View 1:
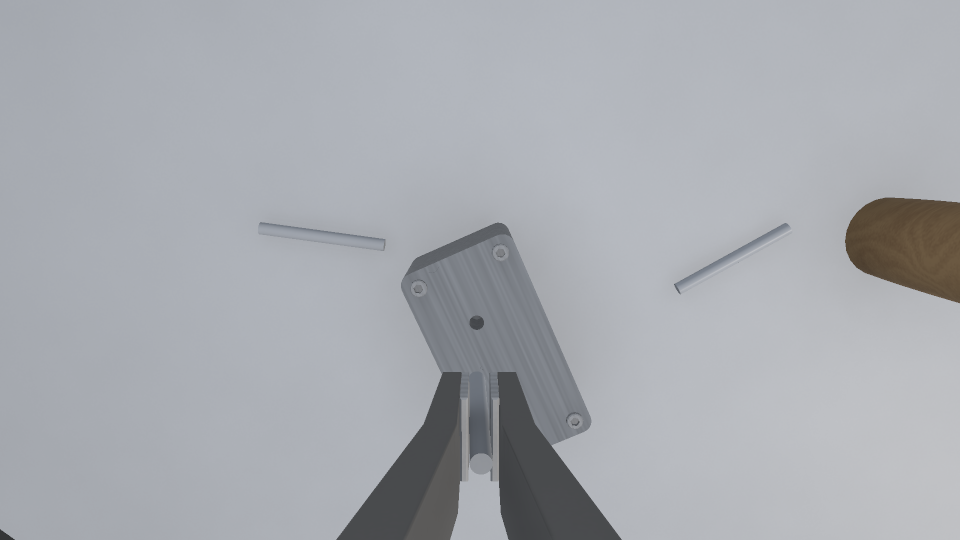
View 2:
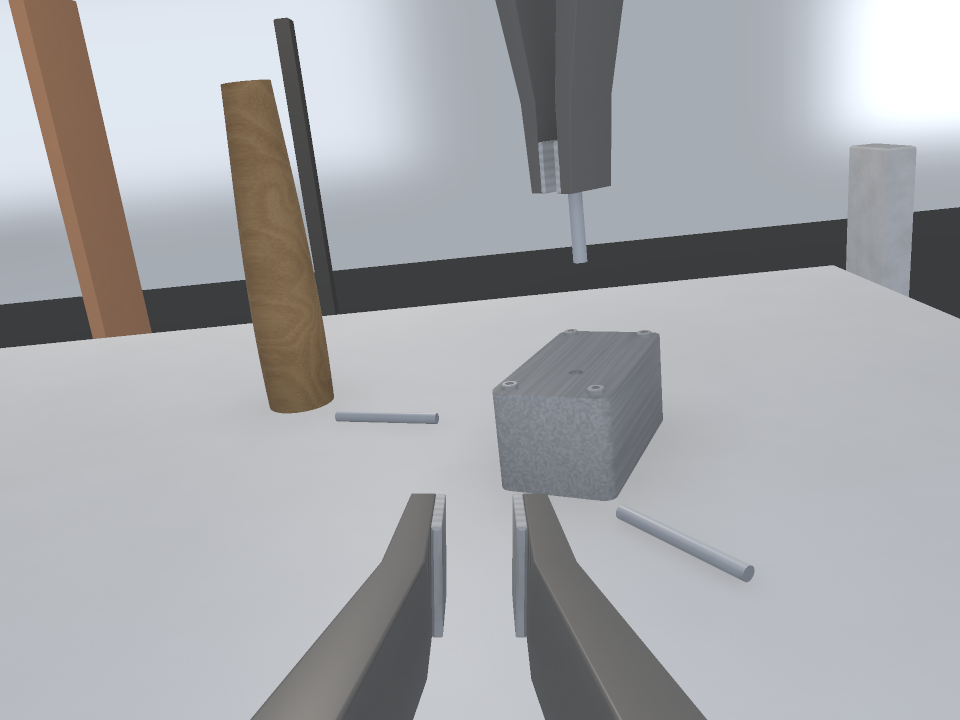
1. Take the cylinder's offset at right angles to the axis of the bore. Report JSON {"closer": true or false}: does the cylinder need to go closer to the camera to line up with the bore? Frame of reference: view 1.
{"closer": true}
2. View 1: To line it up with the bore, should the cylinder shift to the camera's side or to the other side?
the camera's side
